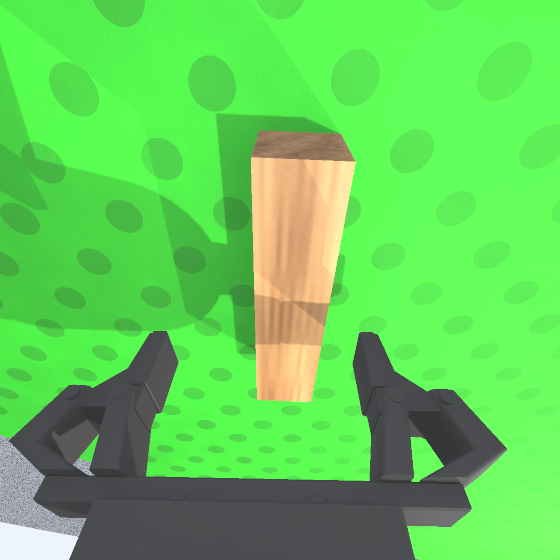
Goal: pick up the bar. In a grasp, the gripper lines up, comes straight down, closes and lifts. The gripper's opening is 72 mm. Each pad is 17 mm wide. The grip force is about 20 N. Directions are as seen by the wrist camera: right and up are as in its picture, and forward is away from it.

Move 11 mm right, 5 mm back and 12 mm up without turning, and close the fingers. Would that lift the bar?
No

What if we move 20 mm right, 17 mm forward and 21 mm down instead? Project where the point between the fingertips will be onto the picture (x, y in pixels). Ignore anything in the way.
(311, 386)

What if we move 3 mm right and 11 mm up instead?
(271, 320)
